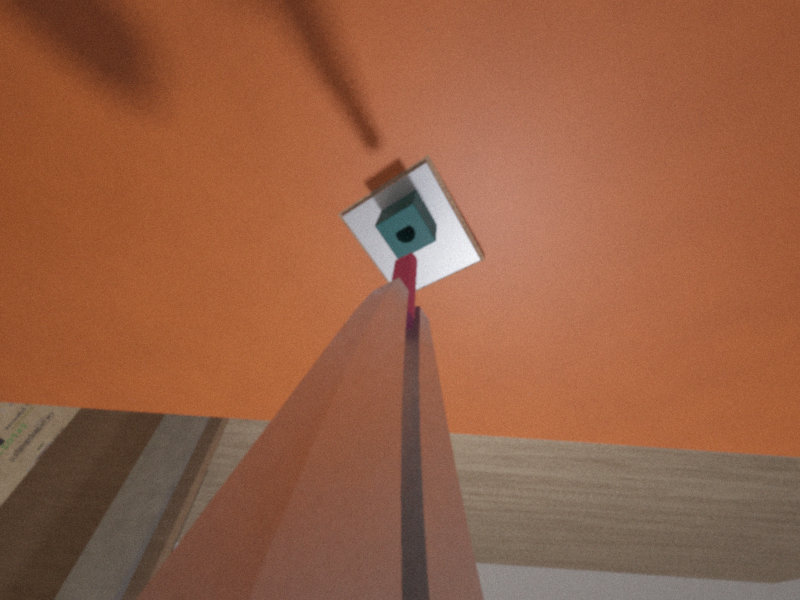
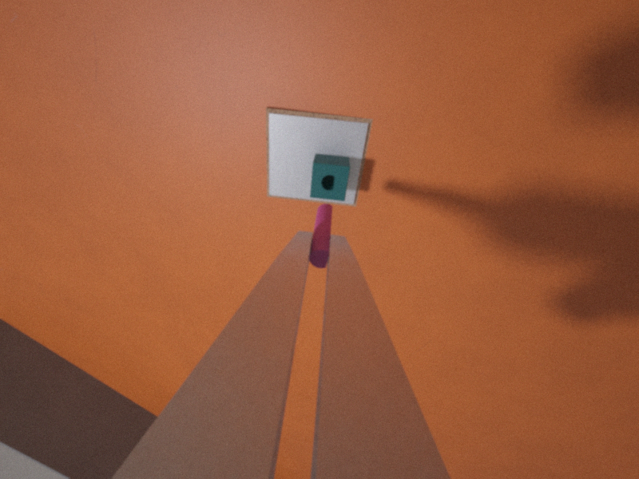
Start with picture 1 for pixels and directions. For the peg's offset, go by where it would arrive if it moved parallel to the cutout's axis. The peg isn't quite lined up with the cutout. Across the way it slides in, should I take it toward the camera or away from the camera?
away
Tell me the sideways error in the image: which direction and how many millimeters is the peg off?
Right, 3 mm
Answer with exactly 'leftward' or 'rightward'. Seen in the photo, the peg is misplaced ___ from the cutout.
rightward
